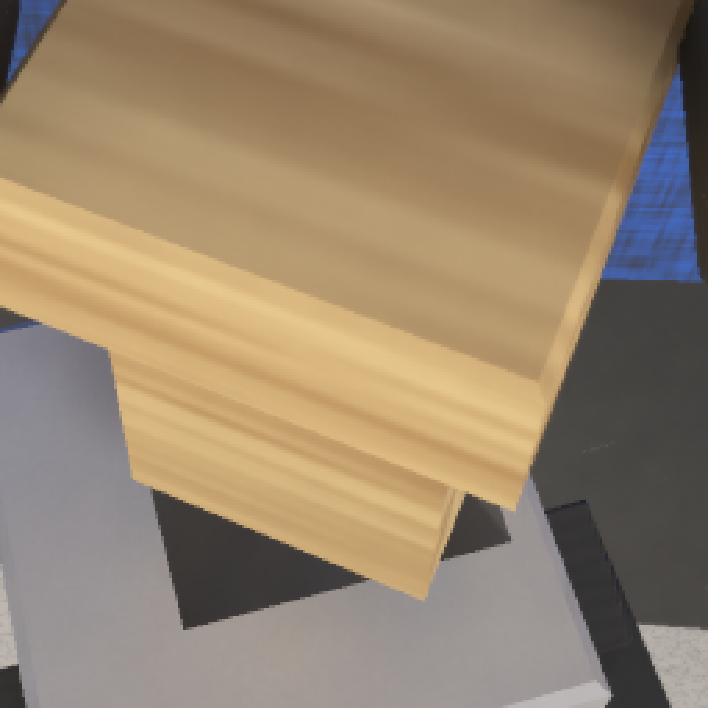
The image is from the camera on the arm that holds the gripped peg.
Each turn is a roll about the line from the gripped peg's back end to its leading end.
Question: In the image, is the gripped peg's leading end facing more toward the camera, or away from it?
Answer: away

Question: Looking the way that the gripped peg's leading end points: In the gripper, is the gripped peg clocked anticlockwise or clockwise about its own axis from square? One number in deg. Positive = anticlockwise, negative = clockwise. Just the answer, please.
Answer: -20
